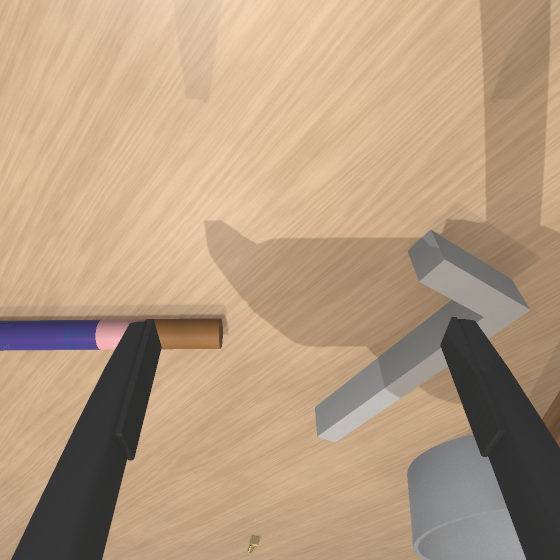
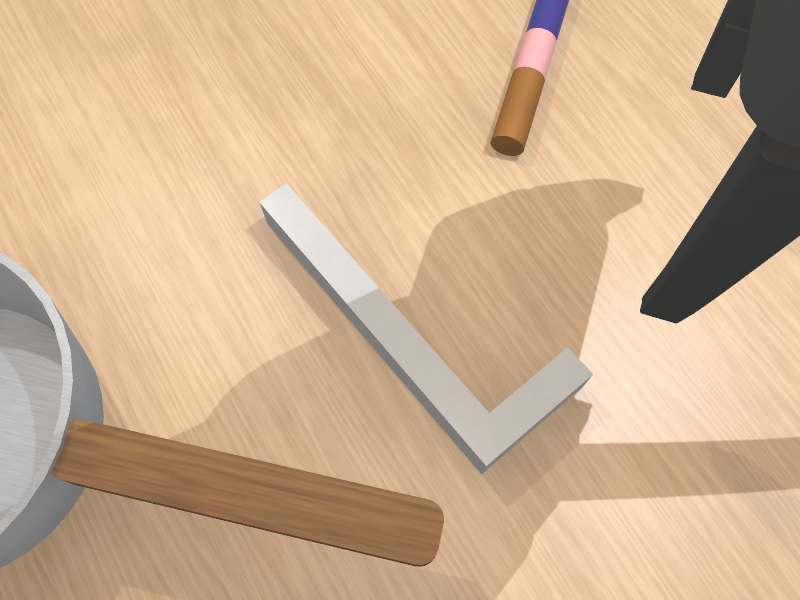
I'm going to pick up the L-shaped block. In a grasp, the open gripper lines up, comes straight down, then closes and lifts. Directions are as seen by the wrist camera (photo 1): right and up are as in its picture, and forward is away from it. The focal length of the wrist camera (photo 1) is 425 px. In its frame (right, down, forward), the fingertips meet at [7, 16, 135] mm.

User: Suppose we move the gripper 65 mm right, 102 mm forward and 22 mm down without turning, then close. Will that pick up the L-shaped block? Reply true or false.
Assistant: true

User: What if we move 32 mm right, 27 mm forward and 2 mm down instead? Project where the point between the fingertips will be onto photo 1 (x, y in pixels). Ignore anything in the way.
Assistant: [381, 328]

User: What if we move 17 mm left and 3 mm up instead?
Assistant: [249, 321]

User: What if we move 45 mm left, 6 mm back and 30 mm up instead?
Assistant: [154, 235]

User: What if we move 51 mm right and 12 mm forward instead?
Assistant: [448, 327]
